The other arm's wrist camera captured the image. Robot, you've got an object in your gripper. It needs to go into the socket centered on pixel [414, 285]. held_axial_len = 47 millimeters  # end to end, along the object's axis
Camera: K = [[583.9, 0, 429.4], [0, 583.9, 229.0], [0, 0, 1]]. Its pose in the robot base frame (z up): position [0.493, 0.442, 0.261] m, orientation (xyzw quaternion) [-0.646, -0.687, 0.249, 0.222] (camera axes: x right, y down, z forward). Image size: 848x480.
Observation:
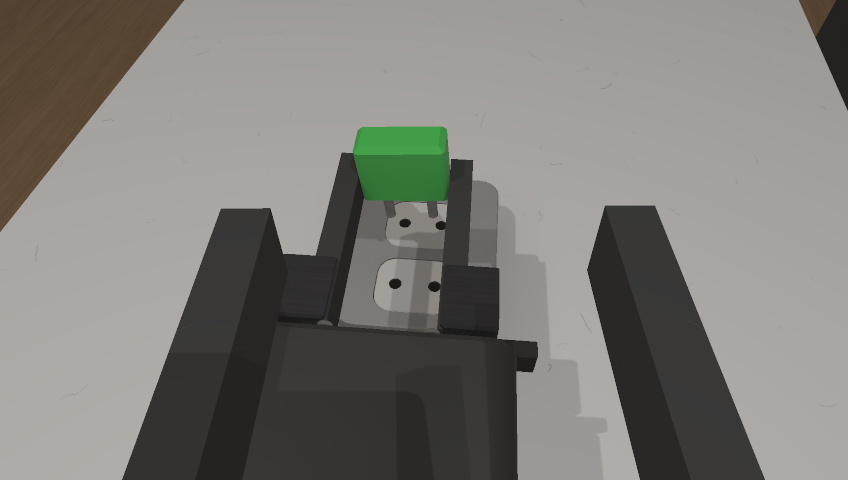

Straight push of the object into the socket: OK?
No. Tilt the object's upper end 3.7° to the right, pivoting on its tip. Move the object 0.9 mm to the left and 13.7 mm toward the viewer. Then slide it straight in.

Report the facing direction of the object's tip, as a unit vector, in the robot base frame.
[0.00, 0.07, -1.00]

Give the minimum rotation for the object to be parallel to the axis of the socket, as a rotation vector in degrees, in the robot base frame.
[-4, 0, 0]

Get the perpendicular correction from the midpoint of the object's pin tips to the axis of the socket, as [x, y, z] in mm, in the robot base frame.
[13.7, 1.0, 0.0]

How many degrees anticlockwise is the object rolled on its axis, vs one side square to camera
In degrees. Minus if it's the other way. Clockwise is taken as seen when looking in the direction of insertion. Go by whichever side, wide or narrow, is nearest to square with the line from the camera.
-12.7
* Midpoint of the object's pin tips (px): (412, 215)
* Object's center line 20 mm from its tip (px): (407, 184)
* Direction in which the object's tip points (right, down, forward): [0.08, 0.63, 0.77]
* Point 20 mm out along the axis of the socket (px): (413, 260)
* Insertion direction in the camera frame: [0.02, 0.63, 0.78]
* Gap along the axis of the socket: 35.7 mm
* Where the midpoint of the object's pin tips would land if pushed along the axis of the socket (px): (415, 261)
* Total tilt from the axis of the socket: 3.8°
